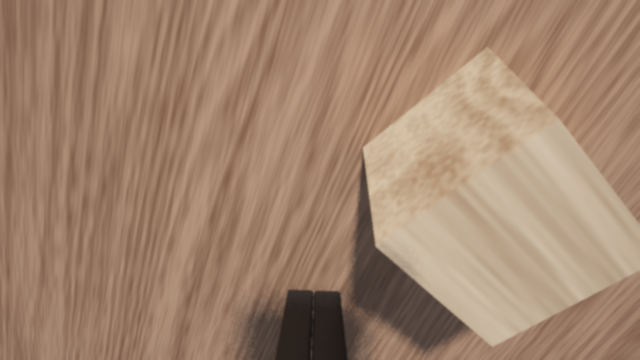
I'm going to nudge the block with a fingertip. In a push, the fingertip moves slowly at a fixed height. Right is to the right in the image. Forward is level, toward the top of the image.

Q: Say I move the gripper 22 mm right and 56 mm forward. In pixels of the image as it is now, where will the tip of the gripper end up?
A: [427, 108]

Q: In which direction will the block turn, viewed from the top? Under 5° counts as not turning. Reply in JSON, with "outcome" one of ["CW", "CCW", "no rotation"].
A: {"outcome": "CW"}
